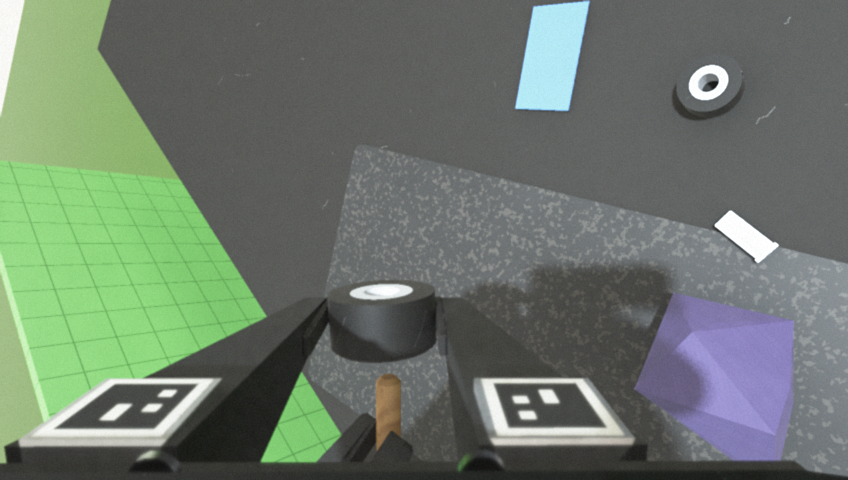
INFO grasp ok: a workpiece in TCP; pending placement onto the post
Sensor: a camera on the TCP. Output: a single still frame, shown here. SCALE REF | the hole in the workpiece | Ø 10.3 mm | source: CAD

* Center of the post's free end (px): (388, 376)
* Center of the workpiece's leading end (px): (384, 343)
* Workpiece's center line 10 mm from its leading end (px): (382, 310)
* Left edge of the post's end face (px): (380, 376)
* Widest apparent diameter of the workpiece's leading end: 106 px
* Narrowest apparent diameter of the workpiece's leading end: 36 px
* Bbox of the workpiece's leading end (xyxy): [331, 327, 436, 364]
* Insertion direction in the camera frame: [0.00, 0.99, 0.12]
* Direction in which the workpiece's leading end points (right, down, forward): [0.04, 0.99, 0.13]
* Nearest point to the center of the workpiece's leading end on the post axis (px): (388, 333)
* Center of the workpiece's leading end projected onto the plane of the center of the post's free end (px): (384, 390)
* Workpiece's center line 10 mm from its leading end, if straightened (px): (384, 310)
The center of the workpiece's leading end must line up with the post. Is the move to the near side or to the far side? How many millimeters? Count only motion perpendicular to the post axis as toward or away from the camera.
10.0 mm to the far side
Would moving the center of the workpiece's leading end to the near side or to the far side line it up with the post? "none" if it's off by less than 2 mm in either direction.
Far side
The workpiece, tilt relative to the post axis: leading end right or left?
Right
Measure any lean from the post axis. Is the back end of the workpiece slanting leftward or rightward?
It slants leftward.
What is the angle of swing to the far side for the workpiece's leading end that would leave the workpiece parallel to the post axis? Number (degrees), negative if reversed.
0
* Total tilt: 2°
